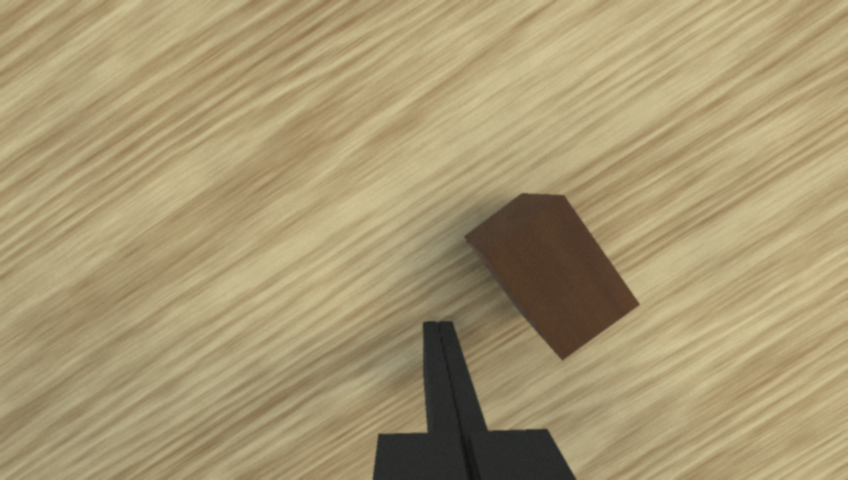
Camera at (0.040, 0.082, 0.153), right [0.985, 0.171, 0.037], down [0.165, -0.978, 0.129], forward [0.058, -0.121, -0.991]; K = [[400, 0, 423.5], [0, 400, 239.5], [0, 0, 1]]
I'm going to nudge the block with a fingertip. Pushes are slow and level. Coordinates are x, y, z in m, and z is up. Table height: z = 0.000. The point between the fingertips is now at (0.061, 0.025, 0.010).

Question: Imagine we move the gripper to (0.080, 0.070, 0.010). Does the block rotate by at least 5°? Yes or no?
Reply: Yes

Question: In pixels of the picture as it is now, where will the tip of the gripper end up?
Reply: (512, 240)
